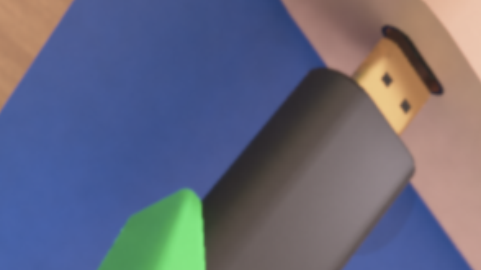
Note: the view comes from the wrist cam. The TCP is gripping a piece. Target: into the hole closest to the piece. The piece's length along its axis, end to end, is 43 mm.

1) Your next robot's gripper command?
It's lined up and straight, so slide it straight in.
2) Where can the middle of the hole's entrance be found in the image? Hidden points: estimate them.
(412, 60)
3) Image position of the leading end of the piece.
(406, 67)
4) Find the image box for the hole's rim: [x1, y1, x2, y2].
[385, 28, 439, 91]
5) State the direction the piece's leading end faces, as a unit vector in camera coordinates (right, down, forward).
[0.63, -0.67, 0.39]
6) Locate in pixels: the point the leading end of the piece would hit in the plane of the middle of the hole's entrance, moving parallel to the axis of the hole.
(412, 59)
